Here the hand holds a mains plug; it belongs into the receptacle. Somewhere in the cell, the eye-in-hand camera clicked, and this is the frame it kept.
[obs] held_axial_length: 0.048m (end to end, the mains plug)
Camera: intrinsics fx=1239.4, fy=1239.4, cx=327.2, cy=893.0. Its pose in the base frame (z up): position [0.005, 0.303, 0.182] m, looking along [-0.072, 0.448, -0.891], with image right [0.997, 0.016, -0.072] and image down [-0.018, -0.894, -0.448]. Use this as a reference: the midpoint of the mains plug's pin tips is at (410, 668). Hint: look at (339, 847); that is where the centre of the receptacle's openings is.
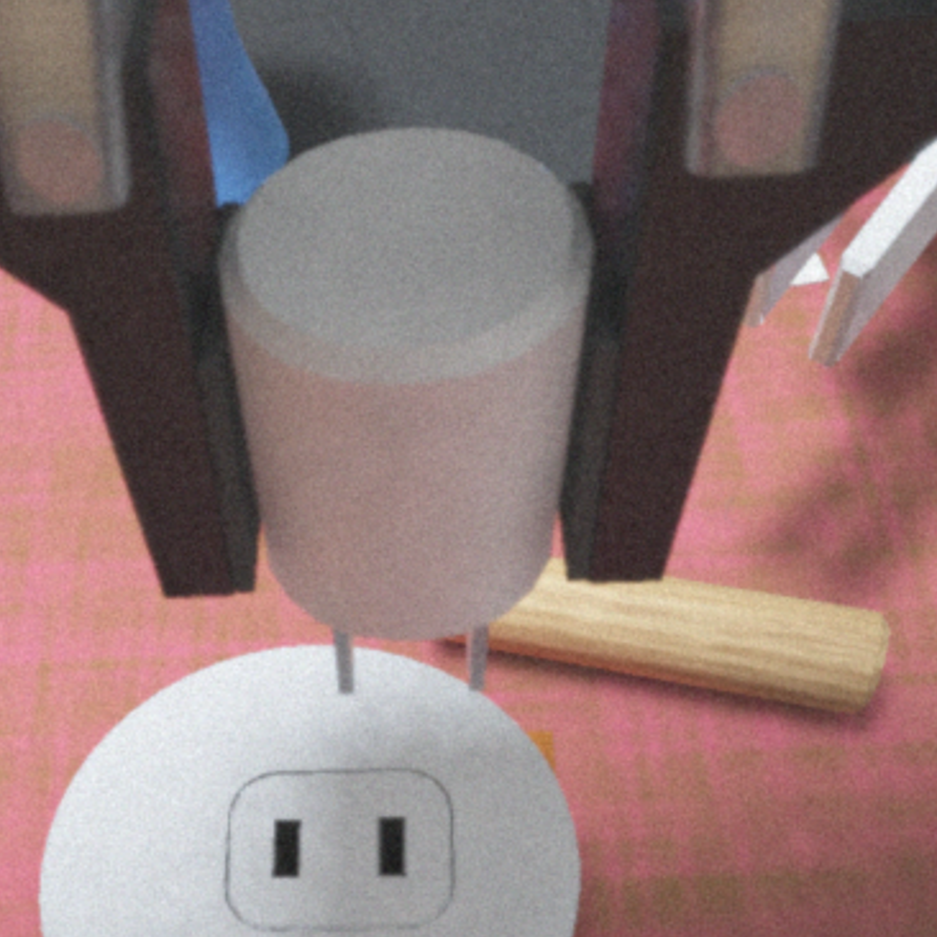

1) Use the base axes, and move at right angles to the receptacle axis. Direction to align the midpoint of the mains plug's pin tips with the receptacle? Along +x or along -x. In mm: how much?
-x, 9 mm
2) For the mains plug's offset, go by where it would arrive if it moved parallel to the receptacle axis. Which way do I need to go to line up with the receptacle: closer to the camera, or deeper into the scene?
Closer to the camera.
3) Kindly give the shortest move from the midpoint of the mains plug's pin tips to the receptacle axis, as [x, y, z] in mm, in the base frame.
[-9.0, -3.2, 0.0]
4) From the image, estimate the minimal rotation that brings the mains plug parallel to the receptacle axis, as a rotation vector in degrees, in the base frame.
[-1, 0, 0]
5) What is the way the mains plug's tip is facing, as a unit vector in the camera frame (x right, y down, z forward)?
[0.07, 0.43, 0.90]
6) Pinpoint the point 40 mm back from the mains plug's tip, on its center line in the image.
(405, 330)
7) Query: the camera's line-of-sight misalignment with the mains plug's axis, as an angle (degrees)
35.8°
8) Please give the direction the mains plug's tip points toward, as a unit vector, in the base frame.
[0.00, 0.02, -1.00]
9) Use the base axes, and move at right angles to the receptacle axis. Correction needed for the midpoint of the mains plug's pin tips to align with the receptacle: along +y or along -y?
-y
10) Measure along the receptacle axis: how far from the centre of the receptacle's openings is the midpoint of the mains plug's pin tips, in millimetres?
31 mm
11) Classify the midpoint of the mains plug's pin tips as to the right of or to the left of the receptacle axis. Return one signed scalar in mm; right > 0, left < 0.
+9
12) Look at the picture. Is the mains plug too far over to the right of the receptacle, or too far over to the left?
right
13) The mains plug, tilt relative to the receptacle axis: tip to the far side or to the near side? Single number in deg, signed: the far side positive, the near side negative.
+1.0
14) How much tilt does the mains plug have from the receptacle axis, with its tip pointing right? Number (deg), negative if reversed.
-0.1
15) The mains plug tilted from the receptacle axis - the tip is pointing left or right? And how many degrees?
Left, 0.1°
